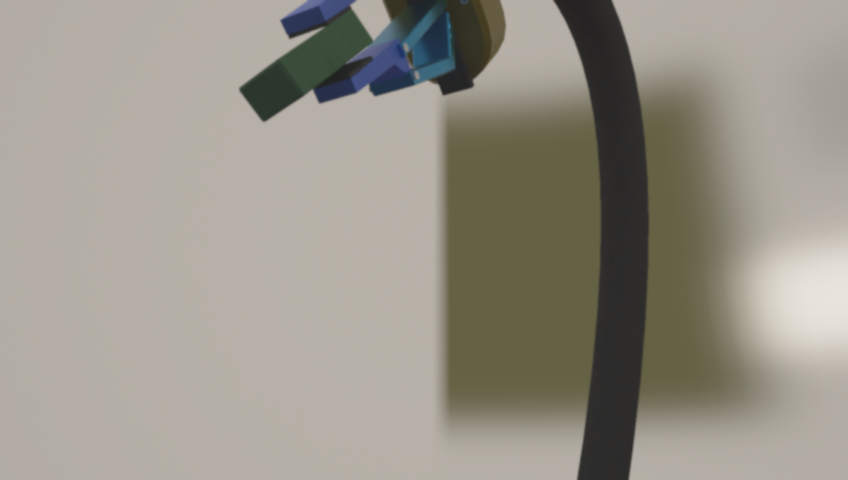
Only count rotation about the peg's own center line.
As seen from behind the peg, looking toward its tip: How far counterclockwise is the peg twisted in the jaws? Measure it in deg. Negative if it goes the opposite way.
-13.4
